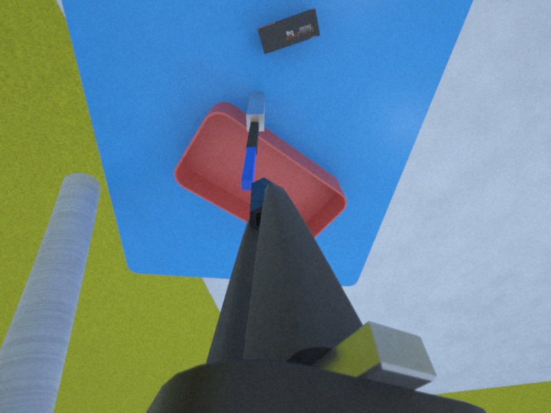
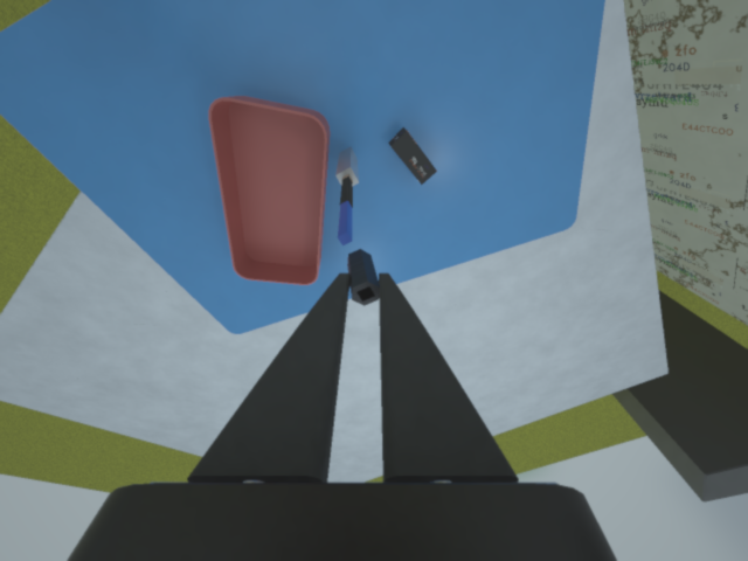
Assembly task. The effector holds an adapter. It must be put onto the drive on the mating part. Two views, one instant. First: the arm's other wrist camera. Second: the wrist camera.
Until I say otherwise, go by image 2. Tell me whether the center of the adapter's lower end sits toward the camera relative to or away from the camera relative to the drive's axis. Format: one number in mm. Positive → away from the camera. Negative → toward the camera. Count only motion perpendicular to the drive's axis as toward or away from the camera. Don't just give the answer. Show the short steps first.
Image 2: leading end at [359, 259], drive at [344, 239]
Image 1: leading end at [263, 189], drive at [247, 185]
Let g be the gap along the axis, d the offset away from image 2's camera, and s the offset to the right in image 2
s ≈ 7.9 mm
In image 2 it looks 10.6 mm out along the axis: 0.47 g + 0.88 d - 0.05 s = 10.6
In image 1 it looks 8.7 mm across the axis (right is positive): 0.94 d + 0.33 s = 8.7
Solving: g = 11.3 mm, d = 6.5 mm
Answer: 6.5
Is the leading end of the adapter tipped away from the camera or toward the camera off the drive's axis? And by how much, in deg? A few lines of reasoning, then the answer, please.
If it were straight, the adapter would be seen about 32° from end-on
It's seen about 32° from end-on
Its tail end leans 32 - 32 = 0°
Answer: 0°
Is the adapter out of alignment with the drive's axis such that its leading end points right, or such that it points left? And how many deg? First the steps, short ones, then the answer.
Leading end at [359, 259]
30 mm back along its center line: [366, 294]
If it were straight, that would be at [360, 294]
The difference has a component of 5.4 px right
At about 2.19 px/mm, that's 5.4 / 2.19 = 2.5 mm
Its tail end leans asin(2.5 / 30) = 5° that way, so its leading end points left
Answer: Left, 5°
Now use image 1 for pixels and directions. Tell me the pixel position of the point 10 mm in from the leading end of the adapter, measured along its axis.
[263, 198]
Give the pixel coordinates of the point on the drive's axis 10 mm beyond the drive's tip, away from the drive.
[245, 194]
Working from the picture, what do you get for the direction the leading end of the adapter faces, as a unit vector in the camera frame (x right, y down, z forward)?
[-0.05, -0.49, 0.87]
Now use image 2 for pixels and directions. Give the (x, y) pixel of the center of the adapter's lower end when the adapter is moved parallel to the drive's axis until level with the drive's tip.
[358, 249]
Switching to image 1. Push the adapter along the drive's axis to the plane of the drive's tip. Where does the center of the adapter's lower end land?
[263, 179]
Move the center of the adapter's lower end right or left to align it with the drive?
Left
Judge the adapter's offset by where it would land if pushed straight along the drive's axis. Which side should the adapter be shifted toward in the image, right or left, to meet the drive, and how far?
Left, 9.0 mm
